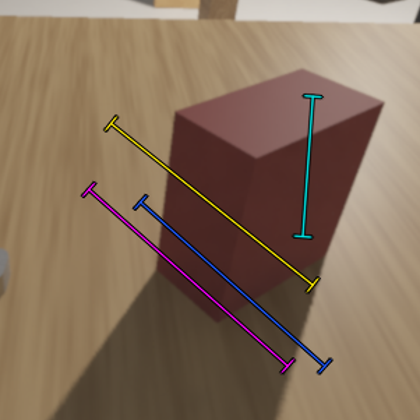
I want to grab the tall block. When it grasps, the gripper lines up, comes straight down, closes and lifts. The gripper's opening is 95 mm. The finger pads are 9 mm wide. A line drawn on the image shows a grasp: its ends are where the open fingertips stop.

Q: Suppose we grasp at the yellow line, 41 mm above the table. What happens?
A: It's held firmly, and lifts cleanly.
